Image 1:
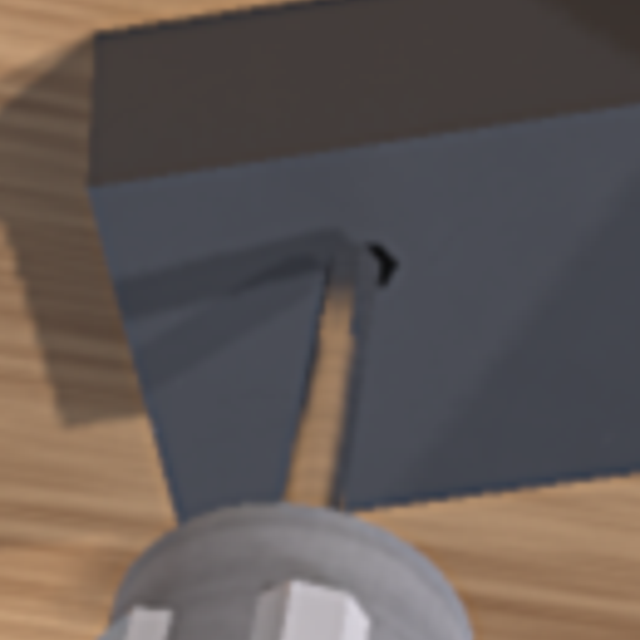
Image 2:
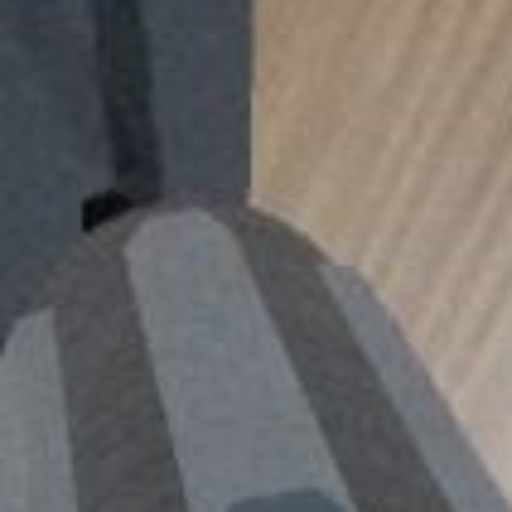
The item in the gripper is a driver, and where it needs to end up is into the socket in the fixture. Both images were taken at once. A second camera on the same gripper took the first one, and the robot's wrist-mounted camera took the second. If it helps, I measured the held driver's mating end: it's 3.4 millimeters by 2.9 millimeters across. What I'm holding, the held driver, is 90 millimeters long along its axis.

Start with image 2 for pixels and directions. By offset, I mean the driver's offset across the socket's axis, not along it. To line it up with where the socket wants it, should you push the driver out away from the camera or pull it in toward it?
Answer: Push out

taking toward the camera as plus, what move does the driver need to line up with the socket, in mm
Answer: -0.9 mm

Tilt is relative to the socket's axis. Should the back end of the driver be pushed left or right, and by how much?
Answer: Left, 5°

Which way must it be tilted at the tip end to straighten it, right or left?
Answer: right

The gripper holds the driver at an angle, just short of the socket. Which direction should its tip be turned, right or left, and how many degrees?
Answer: Right, 5 degrees

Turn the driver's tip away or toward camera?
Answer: toward

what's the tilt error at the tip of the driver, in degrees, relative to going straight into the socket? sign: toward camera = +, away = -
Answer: -7°

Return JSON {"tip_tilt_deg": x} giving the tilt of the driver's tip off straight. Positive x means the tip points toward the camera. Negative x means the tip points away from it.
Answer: {"tip_tilt_deg": -7}

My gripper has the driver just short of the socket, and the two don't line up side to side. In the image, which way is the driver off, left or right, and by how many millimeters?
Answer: Right, 2.4 mm

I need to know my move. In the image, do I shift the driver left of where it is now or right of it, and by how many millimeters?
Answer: Left of it, 2.4 mm

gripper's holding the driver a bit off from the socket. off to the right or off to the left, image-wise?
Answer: to the right
